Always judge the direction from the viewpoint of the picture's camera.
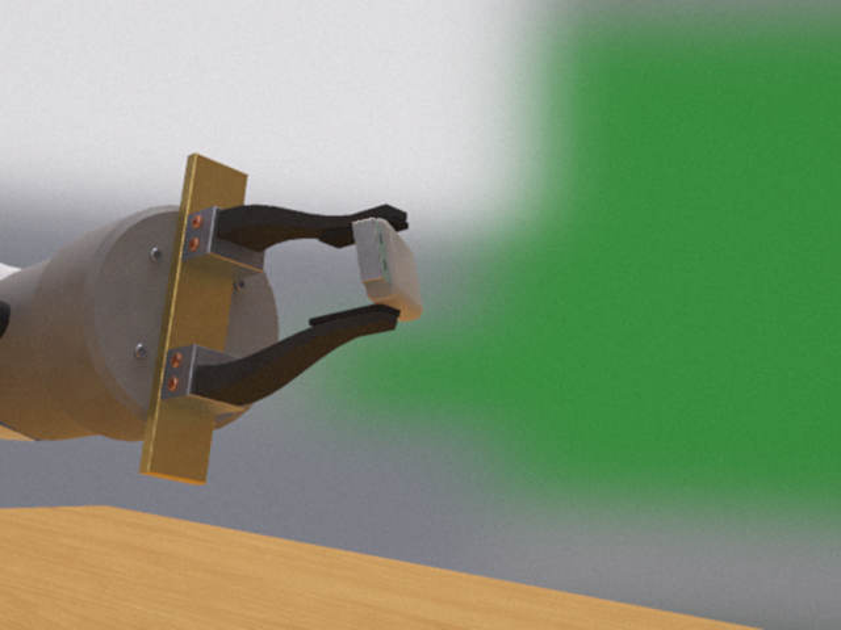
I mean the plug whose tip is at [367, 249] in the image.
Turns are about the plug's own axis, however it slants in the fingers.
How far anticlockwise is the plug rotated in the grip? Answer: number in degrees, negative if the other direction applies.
13
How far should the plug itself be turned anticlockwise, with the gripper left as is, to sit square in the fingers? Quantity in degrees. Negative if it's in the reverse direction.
-13
